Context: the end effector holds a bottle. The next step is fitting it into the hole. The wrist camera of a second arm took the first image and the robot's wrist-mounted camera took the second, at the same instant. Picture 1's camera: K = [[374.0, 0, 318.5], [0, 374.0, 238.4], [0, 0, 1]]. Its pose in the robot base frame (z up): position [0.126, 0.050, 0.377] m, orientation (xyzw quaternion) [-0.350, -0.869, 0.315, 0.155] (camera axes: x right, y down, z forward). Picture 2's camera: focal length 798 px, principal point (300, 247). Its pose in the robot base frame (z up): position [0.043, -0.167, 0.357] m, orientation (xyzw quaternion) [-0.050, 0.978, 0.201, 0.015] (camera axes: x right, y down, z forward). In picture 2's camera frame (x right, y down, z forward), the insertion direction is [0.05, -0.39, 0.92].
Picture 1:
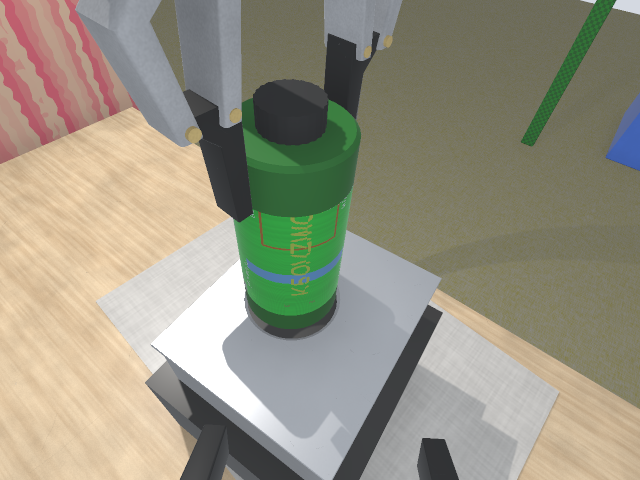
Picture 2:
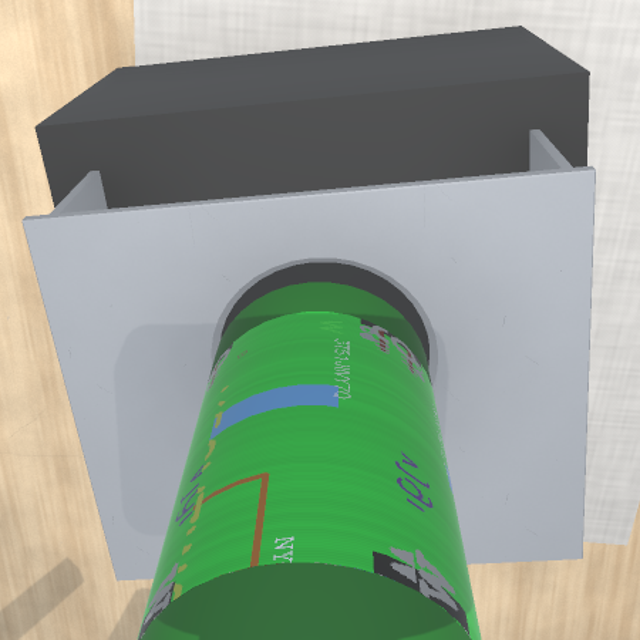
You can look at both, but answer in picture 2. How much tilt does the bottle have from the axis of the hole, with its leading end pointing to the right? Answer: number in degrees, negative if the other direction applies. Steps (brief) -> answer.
Leading end at (320, 374)
50 mm back along its center line: (315, 500)
If it were straight, that would be at (314, 500)
The difference has a component of 1.3 px to the right
At about 4.68 px/mm, that's 1.3 / 4.68 = 0.3 mm
Its back end leans asin(0.3 / 50) = 0° that way
Answer: 0

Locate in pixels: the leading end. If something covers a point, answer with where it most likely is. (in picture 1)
(291, 290)

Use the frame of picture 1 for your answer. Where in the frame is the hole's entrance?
(292, 295)

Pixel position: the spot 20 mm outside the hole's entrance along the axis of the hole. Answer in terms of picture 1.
(292, 278)

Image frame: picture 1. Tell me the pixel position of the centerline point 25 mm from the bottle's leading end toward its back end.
(291, 267)

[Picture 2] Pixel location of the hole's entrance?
(323, 361)

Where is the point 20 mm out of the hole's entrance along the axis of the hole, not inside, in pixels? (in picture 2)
(322, 401)

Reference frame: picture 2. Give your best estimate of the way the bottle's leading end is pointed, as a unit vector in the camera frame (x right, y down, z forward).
[0.04, -0.39, 0.92]

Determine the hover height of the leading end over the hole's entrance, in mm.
7.5

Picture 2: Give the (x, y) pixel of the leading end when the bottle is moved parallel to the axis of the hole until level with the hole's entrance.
(321, 360)

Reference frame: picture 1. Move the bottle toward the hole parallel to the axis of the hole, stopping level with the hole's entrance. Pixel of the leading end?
(291, 296)

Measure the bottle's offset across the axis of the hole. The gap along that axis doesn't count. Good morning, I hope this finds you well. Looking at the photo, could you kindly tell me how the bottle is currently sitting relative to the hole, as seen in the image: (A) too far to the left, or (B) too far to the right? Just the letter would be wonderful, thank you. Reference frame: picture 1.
A
